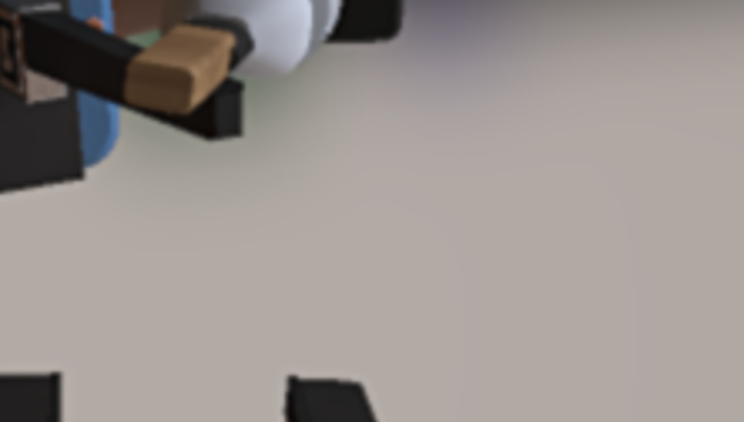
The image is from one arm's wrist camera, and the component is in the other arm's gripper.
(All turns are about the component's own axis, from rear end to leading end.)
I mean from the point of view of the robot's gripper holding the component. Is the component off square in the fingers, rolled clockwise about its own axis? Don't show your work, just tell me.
no

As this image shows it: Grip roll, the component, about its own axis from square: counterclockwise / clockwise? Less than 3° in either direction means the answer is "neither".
clockwise

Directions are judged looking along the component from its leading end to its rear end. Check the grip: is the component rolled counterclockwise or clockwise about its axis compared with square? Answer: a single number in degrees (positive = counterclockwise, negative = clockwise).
-10

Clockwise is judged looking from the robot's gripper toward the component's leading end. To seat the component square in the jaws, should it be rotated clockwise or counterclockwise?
clockwise
